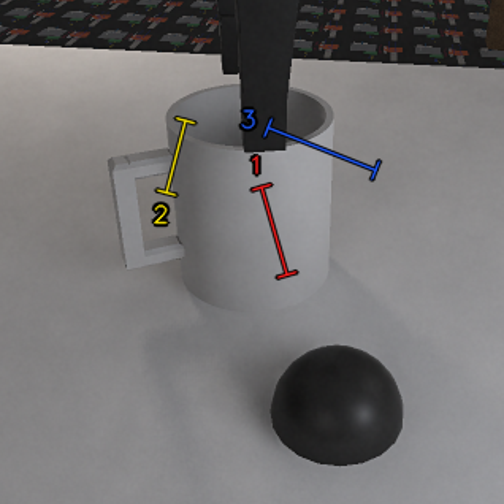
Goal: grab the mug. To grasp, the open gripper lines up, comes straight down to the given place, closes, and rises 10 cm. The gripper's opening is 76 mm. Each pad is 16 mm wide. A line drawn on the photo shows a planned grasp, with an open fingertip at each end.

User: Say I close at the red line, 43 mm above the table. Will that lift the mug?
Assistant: Yes
